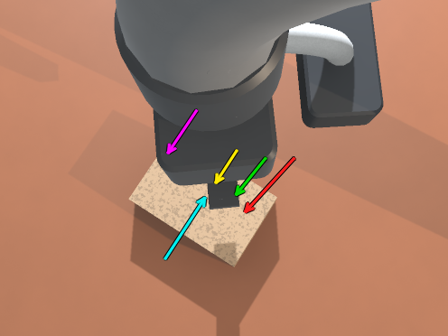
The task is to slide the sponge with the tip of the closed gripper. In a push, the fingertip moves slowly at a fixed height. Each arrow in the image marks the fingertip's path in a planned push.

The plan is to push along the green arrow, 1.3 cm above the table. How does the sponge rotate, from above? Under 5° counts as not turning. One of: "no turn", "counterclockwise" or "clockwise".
clockwise

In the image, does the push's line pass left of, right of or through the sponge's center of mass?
Right of it

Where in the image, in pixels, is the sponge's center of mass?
(204, 200)

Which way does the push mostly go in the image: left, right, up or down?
down

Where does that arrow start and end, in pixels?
From (265, 158) to (236, 194)
